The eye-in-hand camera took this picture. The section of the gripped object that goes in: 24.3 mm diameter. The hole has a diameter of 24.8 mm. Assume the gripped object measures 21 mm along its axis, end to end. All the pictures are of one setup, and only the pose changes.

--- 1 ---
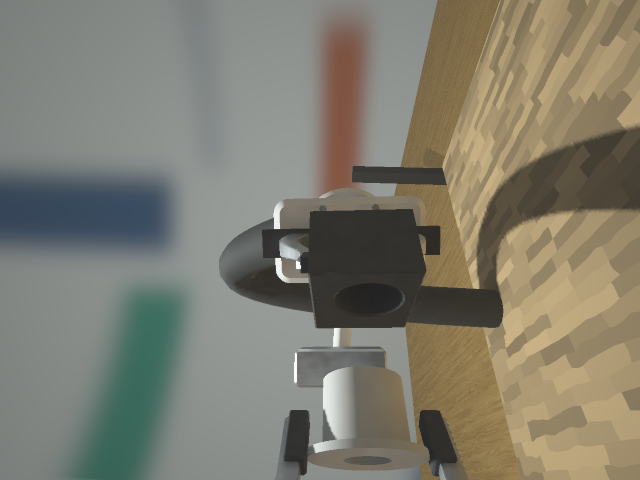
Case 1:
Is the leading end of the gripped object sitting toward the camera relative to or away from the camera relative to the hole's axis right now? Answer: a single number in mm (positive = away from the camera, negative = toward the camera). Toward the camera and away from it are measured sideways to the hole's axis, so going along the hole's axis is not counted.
-0.7

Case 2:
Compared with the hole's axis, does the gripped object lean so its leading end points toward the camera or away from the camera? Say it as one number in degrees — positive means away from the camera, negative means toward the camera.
+4.8

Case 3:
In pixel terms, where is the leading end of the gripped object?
(362, 381)

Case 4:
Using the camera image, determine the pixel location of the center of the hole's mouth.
(368, 301)

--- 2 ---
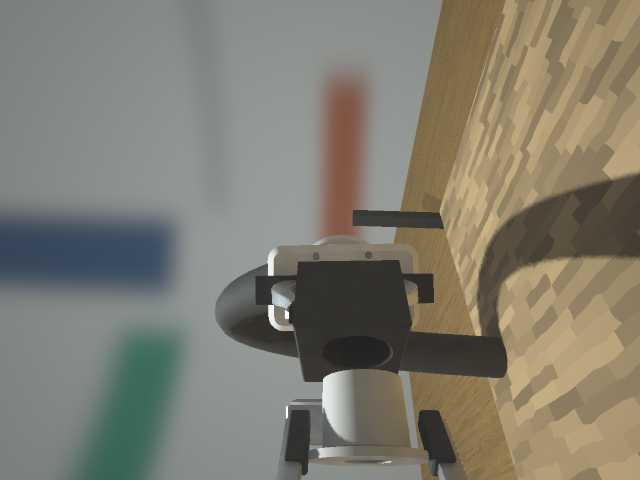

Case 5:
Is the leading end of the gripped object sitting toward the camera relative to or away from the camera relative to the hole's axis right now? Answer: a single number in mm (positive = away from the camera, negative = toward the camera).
-8.6

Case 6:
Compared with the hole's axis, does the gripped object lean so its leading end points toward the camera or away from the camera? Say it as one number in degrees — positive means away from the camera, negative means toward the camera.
-7.4

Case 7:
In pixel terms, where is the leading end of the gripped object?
(361, 380)

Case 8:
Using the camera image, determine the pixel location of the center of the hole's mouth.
(355, 354)

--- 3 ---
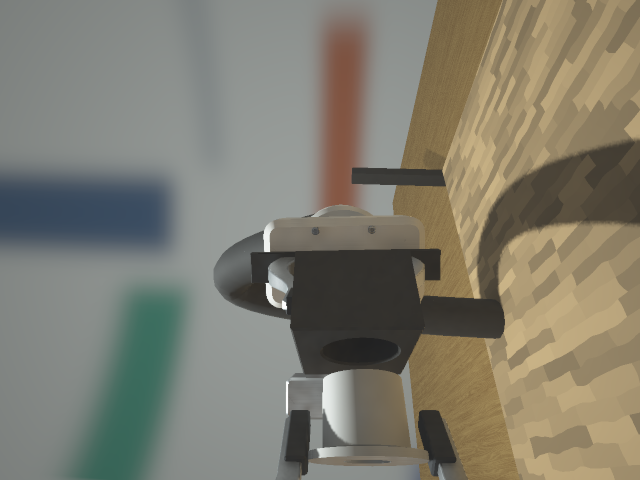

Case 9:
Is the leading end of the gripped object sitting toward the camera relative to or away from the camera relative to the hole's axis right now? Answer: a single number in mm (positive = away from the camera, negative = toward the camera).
0.0

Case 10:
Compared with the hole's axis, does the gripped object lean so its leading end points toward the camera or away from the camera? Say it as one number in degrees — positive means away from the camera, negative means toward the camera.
0.0

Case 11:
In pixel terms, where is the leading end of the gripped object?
(361, 380)

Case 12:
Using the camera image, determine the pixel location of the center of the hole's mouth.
(360, 352)

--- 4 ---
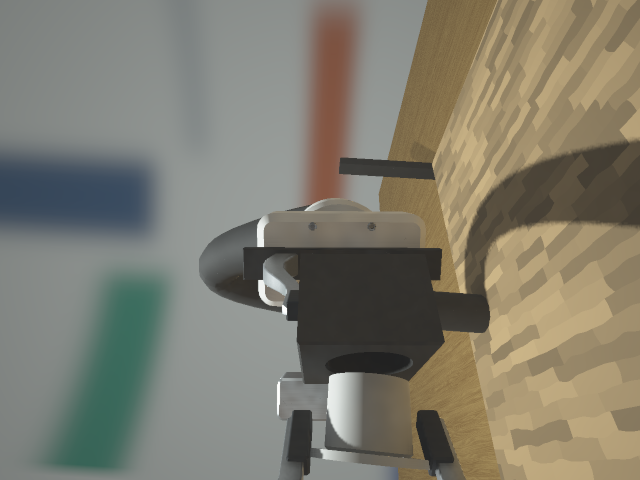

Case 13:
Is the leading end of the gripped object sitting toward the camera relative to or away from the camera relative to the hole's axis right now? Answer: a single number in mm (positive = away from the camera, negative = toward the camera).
+4.5

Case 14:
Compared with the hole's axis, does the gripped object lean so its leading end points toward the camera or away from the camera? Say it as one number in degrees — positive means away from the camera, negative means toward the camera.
-3.2

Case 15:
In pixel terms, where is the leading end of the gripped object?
(368, 380)

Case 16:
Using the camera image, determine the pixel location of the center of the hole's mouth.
(368, 365)

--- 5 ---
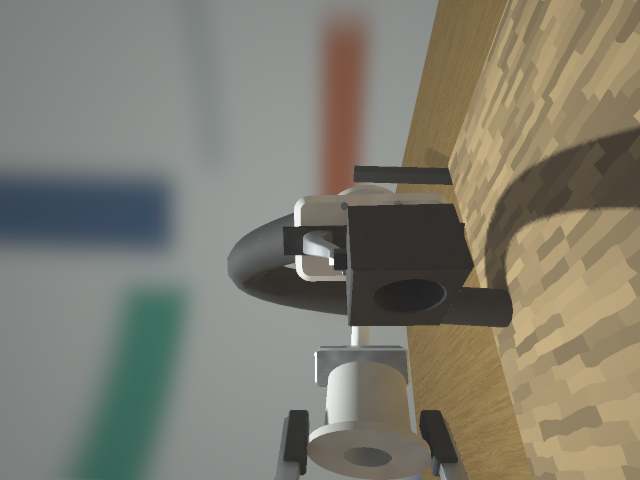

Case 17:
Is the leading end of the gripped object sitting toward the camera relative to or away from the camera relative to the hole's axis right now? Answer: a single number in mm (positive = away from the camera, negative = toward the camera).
+1.4

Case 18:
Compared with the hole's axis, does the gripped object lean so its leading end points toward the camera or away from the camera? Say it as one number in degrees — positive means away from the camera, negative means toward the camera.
+15.1

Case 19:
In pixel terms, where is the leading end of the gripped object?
(366, 383)

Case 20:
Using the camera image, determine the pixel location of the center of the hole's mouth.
(408, 298)

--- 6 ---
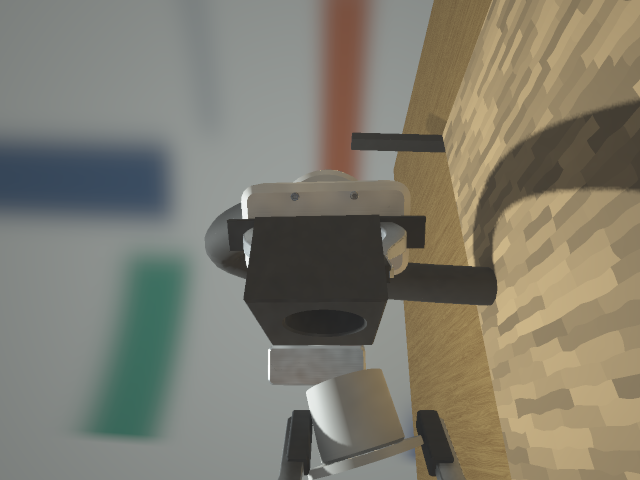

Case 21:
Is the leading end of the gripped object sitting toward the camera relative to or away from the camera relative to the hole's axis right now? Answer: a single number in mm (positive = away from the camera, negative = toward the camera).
+9.2

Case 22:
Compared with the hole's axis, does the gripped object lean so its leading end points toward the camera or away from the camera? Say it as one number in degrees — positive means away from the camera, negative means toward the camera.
+0.4

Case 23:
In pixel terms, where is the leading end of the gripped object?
(344, 382)

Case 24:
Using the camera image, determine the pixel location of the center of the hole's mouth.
(324, 324)

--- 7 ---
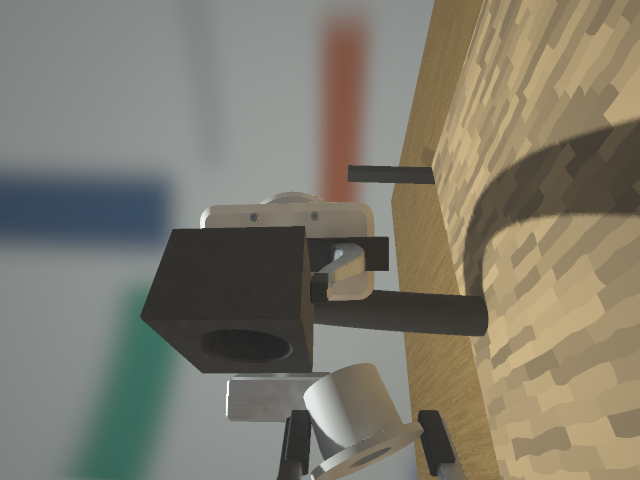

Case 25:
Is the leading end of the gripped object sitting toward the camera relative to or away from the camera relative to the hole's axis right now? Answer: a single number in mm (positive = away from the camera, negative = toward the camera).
+15.6

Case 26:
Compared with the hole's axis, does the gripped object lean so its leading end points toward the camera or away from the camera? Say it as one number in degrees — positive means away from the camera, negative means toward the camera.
+6.7

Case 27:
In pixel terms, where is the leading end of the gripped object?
(340, 383)

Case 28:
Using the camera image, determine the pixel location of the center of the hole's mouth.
(245, 348)

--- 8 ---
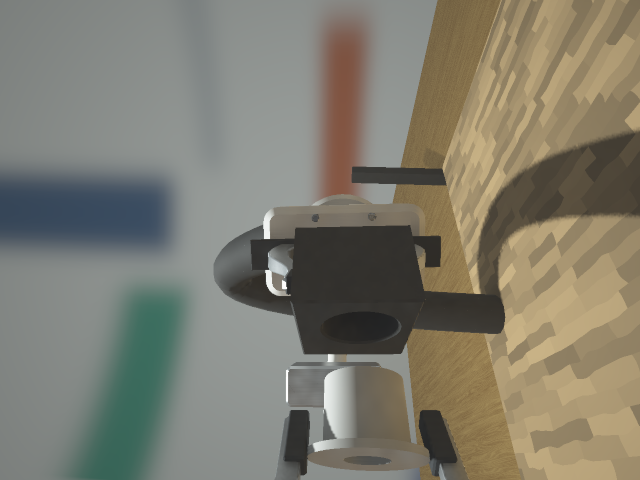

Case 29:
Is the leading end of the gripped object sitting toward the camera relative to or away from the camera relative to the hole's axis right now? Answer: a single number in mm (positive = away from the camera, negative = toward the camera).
+6.0

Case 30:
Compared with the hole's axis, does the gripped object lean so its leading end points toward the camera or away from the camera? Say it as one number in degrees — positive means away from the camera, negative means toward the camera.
+4.9

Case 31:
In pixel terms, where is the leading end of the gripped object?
(363, 381)

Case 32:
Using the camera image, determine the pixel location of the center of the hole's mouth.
(360, 329)
